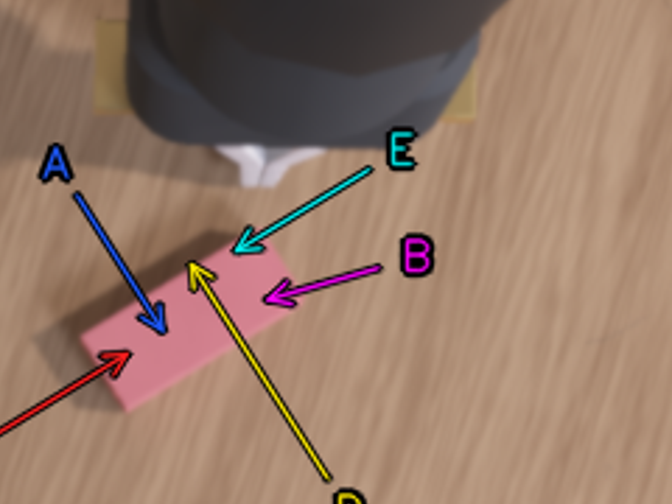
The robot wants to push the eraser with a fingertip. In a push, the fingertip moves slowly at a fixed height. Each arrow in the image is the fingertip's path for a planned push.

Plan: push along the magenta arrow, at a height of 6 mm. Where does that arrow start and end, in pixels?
From (378, 268) to (268, 299)

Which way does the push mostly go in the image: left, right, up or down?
left

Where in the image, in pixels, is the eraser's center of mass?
(192, 320)

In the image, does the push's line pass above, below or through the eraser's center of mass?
Through it

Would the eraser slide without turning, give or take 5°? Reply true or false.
true
